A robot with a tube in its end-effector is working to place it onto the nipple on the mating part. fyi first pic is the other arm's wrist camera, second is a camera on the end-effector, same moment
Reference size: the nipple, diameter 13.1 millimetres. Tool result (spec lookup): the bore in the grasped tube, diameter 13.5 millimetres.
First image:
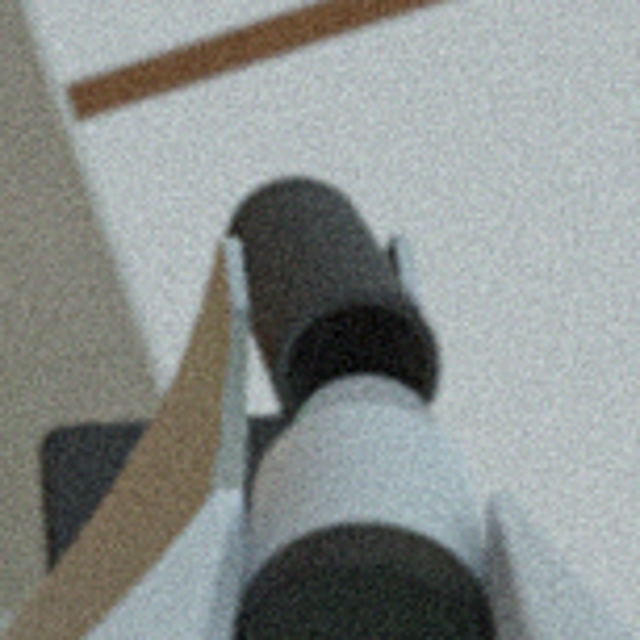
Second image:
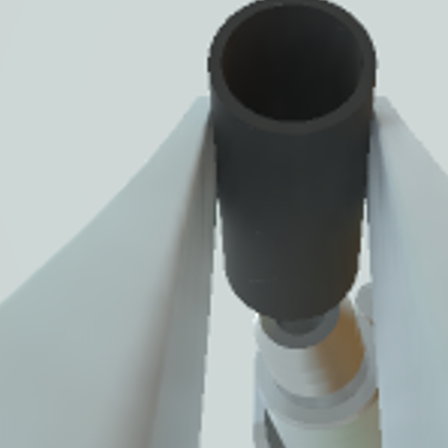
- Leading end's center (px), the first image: (358, 372)
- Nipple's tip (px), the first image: (365, 431)
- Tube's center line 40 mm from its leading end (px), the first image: (297, 251)
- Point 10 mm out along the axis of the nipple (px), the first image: (365, 392)
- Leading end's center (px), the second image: (291, 260)
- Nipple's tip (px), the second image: (299, 310)
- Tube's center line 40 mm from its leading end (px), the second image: (292, 71)
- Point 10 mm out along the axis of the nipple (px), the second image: (285, 275)
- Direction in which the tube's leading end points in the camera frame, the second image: [-0.02, 0.52, 0.85]
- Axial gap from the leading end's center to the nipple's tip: 9.9 mm
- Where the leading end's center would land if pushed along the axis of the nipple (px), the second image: (305, 295)
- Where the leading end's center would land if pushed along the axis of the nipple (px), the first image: (357, 410)

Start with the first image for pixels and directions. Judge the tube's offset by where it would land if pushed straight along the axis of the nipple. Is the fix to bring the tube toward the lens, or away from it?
Away from the lens, 2.0 mm.

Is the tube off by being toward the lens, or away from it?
Toward the lens, 2.0 mm.

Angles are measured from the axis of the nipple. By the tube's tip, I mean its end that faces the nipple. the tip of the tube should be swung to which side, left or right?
left

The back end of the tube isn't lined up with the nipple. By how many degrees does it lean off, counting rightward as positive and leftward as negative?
-10°

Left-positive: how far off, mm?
0.7 mm

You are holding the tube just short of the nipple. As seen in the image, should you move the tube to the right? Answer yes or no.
Yes

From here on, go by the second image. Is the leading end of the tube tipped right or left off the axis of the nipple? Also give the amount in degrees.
Left, 9 degrees
